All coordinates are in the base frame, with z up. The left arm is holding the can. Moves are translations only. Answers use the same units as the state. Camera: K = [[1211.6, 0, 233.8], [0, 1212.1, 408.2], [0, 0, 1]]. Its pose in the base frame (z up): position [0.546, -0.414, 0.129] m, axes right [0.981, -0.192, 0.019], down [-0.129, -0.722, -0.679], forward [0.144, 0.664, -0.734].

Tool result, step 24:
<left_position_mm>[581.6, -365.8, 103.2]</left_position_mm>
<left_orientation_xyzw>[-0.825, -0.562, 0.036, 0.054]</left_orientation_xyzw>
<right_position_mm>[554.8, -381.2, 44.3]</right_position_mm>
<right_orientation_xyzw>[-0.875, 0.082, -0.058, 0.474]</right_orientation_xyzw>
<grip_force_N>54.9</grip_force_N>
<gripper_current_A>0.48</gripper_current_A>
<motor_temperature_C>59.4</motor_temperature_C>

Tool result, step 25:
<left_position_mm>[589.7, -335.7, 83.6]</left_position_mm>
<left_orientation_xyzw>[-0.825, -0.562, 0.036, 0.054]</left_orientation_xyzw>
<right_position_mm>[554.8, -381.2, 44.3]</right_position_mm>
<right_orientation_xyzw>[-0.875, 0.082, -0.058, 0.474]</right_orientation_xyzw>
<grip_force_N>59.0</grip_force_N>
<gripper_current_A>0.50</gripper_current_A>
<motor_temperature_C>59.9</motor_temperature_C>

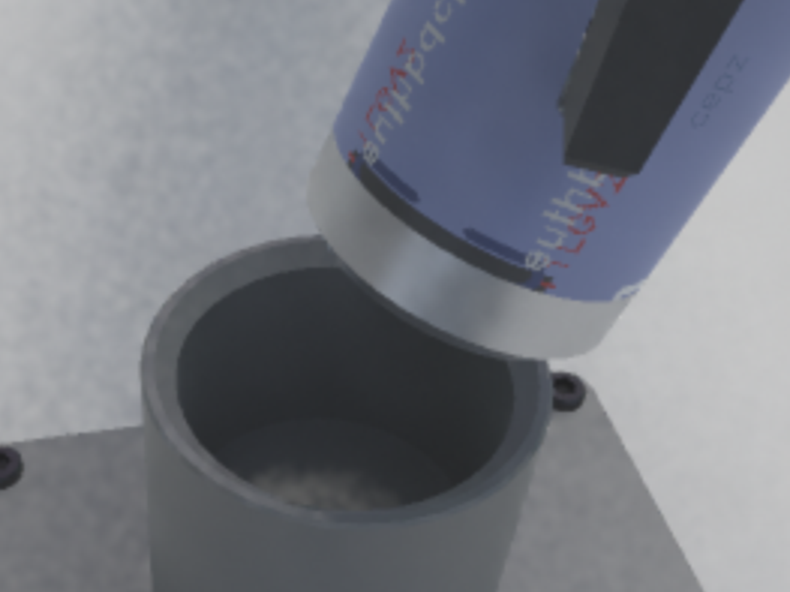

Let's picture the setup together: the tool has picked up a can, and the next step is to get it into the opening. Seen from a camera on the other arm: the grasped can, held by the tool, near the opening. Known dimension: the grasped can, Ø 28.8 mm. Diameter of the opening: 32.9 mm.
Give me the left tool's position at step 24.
[581.6, -365.8, 103.2]
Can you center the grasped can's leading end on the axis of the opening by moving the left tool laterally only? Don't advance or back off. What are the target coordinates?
[582.4, -332.8, 83.6]
